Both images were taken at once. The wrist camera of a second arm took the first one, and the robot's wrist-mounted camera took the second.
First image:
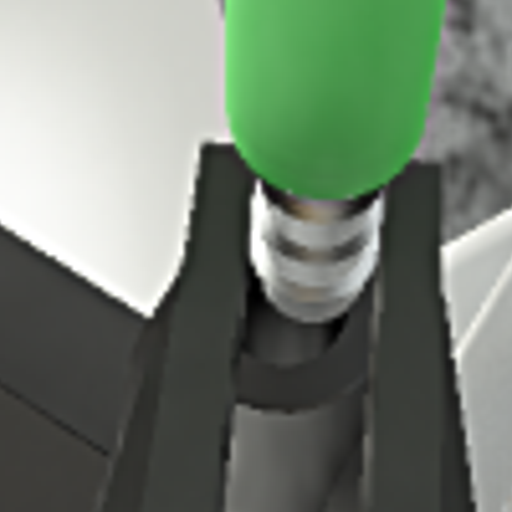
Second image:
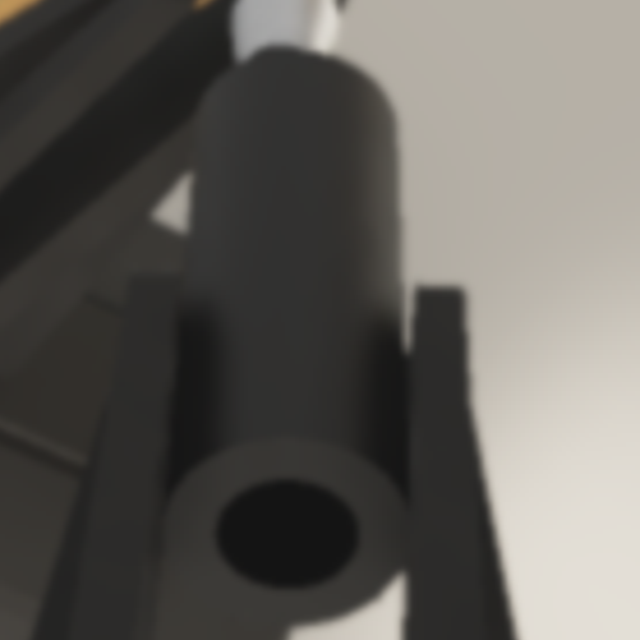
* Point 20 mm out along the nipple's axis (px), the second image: [266, 287]
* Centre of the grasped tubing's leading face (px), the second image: [296, 133]
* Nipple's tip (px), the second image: [281, 78]
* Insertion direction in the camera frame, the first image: [0.01, -0.42, -0.91]
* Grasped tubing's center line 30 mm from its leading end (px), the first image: [277, 418]
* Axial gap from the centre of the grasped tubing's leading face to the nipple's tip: 4.2 mm
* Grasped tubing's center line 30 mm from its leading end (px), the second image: [289, 463]
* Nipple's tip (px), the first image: [311, 274]
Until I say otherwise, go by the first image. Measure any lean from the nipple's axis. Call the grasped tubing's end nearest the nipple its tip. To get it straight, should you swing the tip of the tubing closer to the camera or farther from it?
farther
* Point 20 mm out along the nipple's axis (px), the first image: [303, 376]
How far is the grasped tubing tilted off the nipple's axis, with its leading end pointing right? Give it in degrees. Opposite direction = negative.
0
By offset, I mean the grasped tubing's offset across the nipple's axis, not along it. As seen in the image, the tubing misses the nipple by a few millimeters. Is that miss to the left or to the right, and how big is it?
To the left, 1.4 mm
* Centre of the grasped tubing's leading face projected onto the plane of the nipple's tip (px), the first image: [285, 277]
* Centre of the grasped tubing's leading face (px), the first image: [284, 301]
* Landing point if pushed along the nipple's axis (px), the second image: [298, 92]
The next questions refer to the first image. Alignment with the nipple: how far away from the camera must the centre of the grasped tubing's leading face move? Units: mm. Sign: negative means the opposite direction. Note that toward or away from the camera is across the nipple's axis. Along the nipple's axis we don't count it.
0.3
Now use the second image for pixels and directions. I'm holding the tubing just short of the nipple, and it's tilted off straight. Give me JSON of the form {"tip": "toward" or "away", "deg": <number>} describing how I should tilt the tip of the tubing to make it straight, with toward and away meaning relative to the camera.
{"tip": "toward", "deg": 2}
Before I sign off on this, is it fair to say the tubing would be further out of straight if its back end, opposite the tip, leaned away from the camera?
No
